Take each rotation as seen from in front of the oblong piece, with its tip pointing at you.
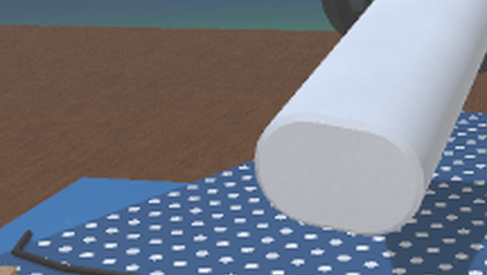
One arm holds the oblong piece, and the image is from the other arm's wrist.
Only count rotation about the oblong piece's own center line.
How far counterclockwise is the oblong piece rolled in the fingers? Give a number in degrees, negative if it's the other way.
-8

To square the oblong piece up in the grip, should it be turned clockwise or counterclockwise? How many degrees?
8 deg counterclockwise

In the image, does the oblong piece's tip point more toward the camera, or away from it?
Toward
